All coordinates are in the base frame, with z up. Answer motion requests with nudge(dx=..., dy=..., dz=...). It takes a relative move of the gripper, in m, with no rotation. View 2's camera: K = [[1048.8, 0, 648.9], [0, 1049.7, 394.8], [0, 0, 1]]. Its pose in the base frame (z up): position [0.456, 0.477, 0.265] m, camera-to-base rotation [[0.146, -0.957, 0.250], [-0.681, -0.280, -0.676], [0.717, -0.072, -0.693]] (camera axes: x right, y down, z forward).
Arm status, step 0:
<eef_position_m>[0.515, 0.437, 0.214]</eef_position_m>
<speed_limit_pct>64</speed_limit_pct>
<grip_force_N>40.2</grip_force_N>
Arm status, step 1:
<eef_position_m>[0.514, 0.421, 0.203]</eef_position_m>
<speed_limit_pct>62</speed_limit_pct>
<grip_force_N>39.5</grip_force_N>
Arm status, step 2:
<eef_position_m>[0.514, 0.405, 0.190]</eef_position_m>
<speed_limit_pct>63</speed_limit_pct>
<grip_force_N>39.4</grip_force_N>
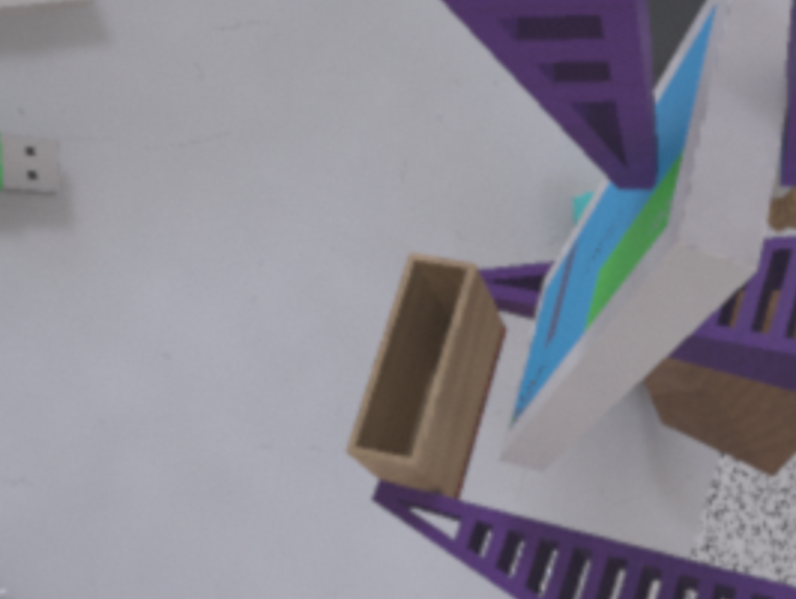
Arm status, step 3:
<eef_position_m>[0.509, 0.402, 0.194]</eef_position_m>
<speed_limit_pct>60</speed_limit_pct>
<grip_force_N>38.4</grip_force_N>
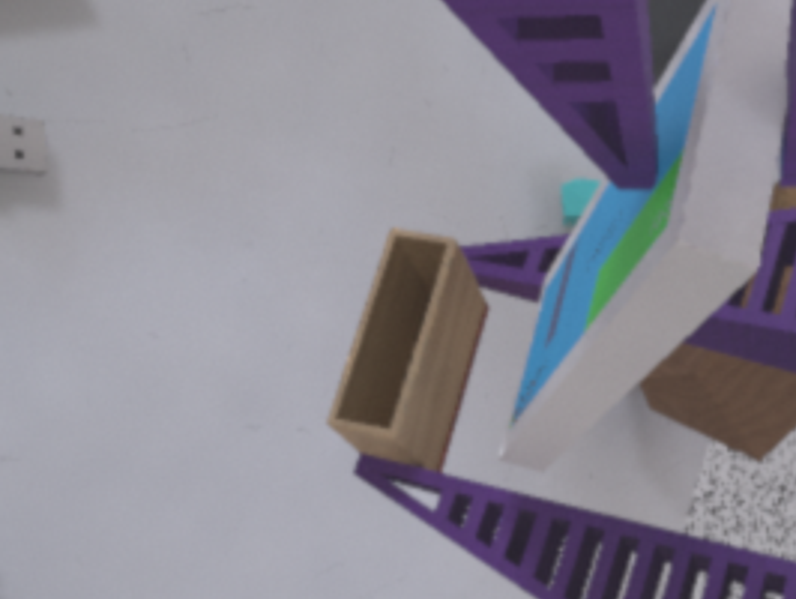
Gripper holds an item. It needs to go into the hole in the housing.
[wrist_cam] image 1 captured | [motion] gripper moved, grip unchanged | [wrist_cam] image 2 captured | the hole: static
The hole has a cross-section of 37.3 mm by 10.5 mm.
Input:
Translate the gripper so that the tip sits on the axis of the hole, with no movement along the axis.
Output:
nudge(dx=0.006, dy=0.019, dz=-0.023)
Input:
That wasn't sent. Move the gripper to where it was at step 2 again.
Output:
nudge(dx=0.005, dy=0.003, dz=-0.004)
